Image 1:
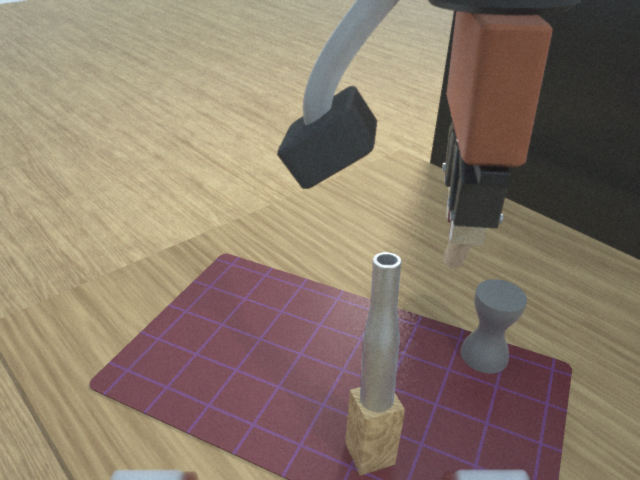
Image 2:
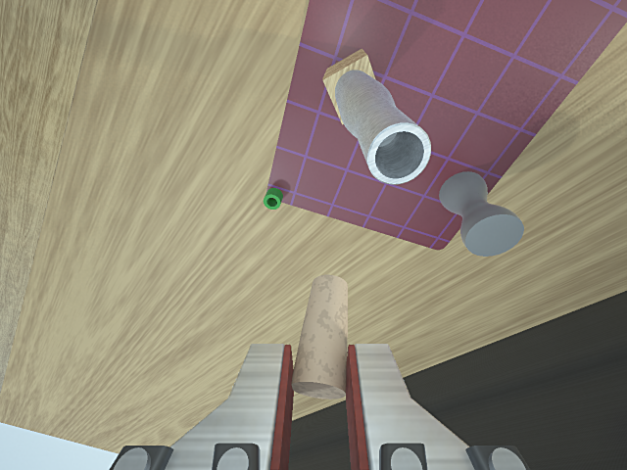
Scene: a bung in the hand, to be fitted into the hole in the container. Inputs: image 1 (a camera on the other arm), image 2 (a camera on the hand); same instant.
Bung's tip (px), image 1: [452, 261]
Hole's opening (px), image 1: [387, 259]
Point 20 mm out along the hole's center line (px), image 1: [389, 230]
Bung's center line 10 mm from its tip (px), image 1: [458, 247]
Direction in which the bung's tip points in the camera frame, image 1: [-0.17, 0.76, 0.63]
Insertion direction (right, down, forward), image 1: [0.00, 0.86, 0.51]
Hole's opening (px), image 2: [399, 156]
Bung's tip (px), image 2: [330, 285]
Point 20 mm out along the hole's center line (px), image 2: [422, 189]
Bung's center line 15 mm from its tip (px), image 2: [324, 334]
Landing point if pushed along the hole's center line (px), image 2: [328, 256]
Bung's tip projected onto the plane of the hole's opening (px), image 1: [449, 281]
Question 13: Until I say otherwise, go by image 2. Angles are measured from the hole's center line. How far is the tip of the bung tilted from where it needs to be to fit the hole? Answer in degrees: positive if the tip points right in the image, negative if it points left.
+10°
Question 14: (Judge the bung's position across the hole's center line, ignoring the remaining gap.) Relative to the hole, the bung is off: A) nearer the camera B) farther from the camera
B
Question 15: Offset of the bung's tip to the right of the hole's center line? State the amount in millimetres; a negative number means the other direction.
-26.9
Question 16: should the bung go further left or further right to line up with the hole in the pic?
further right
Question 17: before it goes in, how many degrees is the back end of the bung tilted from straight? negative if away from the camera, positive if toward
-9°
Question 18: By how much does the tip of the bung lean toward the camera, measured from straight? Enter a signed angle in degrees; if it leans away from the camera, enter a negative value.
9°
